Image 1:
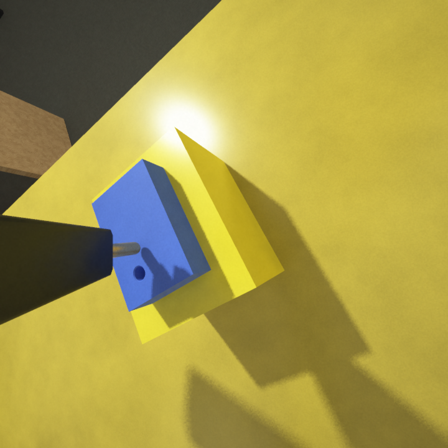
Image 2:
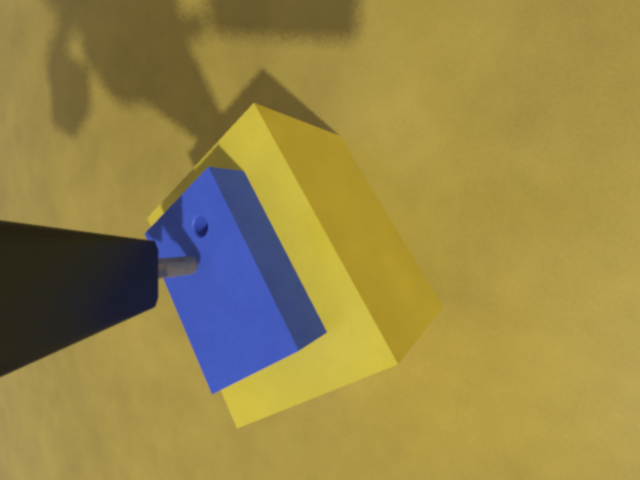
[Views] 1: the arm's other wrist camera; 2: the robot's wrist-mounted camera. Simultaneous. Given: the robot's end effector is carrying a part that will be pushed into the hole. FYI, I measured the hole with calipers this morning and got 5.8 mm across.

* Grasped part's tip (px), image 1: (138, 247)
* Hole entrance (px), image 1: (139, 273)
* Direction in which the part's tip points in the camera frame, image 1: [0.47, 0.00, 0.88]
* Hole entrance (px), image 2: (199, 226)
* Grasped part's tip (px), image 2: (195, 264)
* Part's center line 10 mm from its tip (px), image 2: (164, 267)
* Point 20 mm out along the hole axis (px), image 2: (129, 230)
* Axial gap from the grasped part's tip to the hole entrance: 1.6 mm
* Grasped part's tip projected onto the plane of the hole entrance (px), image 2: (200, 263)
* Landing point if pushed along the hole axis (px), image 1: (141, 247)

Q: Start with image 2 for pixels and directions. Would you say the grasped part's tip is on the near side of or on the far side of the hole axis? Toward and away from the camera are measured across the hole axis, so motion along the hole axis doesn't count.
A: Far side

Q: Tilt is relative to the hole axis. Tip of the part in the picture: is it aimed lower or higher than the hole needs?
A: lower

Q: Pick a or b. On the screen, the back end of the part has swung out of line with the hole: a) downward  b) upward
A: b

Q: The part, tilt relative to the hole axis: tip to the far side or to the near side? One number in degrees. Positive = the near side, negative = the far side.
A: -3.0

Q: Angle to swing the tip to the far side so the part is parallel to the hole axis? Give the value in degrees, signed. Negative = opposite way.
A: -3.0
